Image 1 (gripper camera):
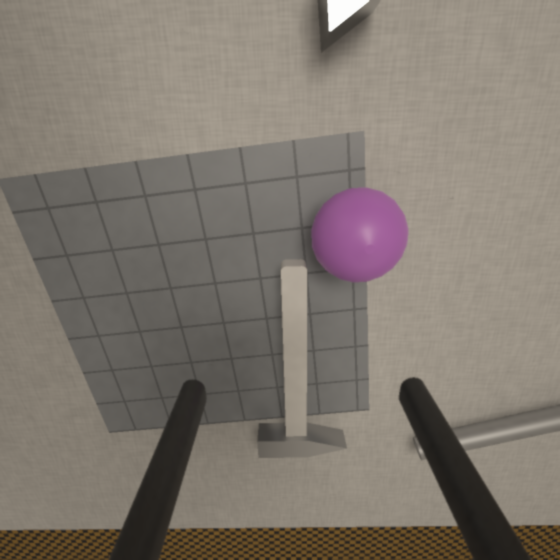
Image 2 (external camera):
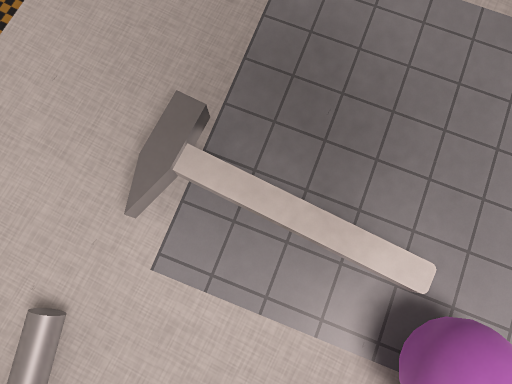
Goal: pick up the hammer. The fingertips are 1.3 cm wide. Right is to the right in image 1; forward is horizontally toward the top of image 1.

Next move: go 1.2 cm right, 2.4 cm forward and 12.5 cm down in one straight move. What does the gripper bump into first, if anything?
The ball
